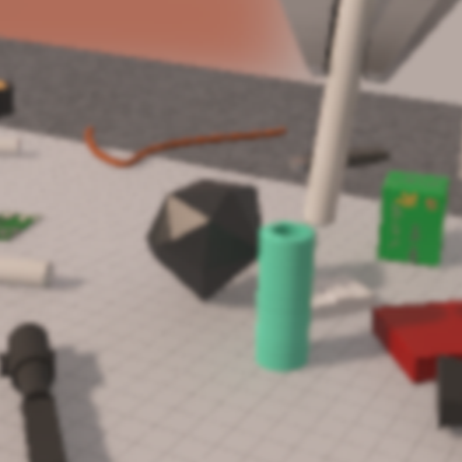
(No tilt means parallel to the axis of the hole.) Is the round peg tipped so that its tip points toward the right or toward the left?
Its tip points toward the left.
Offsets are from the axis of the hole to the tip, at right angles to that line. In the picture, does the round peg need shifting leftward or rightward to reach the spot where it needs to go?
It needs shifting leftward.
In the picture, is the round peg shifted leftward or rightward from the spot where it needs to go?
It's shifted rightward.
